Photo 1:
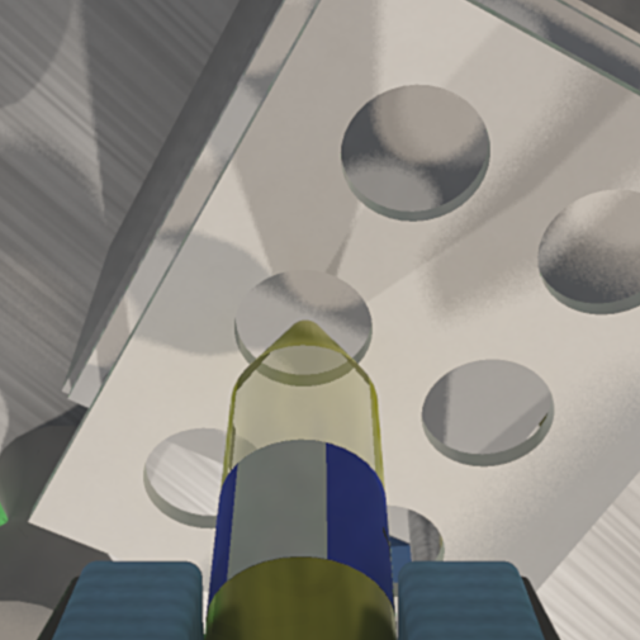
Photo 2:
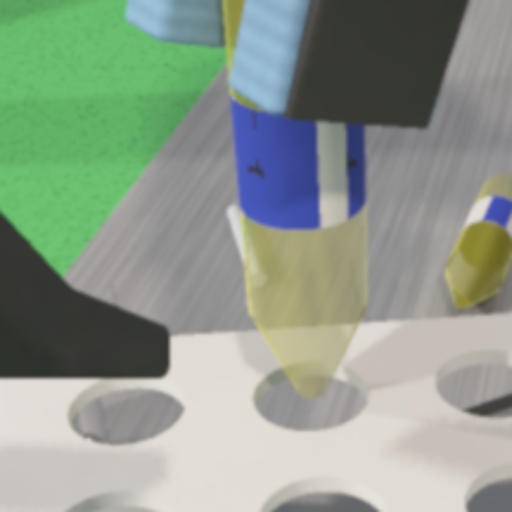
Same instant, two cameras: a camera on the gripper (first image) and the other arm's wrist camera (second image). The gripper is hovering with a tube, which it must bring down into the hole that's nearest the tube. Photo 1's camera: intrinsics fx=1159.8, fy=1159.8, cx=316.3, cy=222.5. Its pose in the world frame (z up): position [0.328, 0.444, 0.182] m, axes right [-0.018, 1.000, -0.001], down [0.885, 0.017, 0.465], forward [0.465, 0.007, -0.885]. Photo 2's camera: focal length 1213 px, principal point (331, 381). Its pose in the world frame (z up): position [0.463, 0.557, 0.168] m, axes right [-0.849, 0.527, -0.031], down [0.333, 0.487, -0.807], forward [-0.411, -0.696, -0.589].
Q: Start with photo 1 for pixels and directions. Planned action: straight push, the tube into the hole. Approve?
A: Yes. It's lined up and straight, so guide it straight in.
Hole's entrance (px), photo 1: (303, 329)
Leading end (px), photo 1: (305, 334)
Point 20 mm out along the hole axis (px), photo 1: (301, 442)
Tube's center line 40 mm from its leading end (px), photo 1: (301, 604)
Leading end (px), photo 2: (312, 389)
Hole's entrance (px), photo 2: (311, 395)
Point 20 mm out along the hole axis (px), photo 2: (304, 266)
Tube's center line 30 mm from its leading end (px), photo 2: (302, 186)
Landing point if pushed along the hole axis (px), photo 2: (312, 396)
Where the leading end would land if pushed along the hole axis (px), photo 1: (305, 329)
